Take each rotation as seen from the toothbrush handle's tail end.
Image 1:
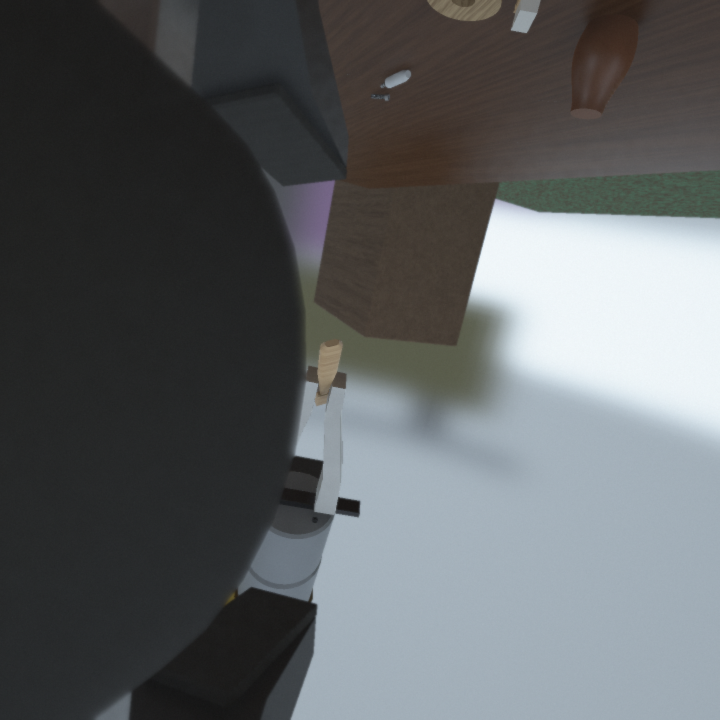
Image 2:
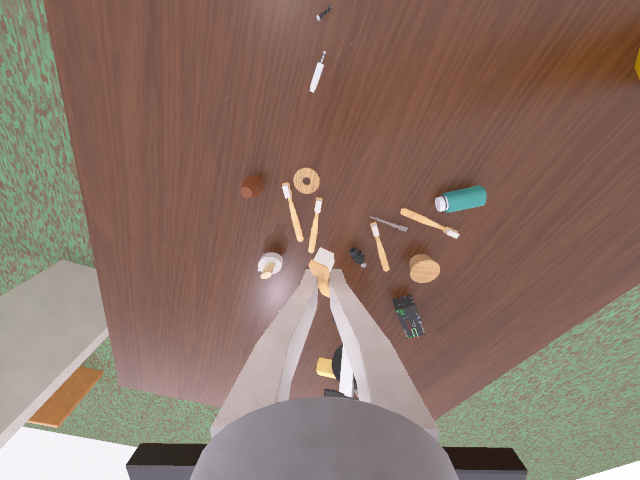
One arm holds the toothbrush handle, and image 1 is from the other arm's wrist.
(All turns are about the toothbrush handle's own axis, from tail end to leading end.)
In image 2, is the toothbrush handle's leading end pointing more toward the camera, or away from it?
away

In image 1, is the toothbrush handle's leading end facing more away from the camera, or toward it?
toward

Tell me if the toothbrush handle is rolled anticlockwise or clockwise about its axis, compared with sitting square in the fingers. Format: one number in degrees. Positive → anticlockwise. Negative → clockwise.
-27
